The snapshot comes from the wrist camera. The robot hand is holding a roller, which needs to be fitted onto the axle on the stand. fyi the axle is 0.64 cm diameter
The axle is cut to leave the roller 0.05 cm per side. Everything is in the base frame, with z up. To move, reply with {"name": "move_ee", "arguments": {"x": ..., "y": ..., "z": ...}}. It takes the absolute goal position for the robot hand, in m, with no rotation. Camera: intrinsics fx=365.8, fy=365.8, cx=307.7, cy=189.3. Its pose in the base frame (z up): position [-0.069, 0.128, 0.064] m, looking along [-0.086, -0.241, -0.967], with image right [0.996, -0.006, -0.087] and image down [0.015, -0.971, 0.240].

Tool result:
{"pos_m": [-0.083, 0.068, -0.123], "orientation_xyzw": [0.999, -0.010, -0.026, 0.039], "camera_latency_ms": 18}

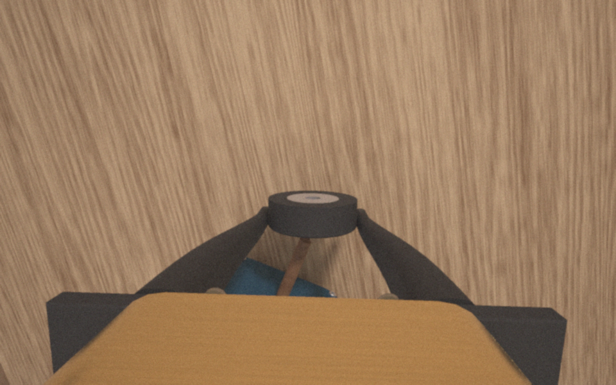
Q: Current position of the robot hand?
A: [-0.083, 0.068, -0.123]

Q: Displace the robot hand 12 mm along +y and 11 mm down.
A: {"name": "move_ee", "arguments": {"x": -0.083, "y": 0.080, "z": -0.134}}
